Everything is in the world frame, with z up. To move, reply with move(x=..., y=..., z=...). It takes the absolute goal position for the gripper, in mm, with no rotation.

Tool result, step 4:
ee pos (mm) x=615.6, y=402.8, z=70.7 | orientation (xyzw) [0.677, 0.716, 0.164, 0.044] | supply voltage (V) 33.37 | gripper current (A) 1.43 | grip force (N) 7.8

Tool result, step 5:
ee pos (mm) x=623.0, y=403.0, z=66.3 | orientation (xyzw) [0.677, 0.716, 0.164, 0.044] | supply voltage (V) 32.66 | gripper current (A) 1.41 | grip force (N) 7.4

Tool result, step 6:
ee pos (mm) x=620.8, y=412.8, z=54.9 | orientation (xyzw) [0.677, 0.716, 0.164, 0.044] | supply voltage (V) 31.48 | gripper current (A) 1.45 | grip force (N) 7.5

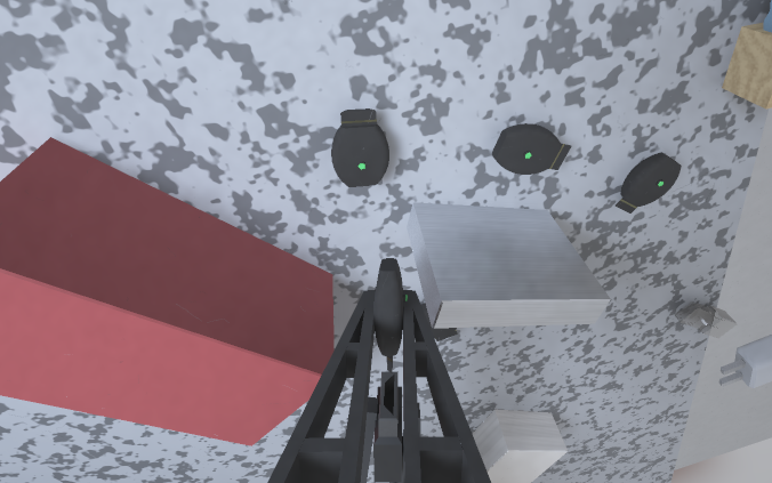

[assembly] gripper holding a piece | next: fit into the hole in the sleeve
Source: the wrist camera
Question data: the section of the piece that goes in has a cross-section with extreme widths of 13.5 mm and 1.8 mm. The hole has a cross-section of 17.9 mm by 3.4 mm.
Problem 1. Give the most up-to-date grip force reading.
7.5 N

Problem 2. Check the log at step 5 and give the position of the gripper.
x=623.0, y=403.0, z=66.3
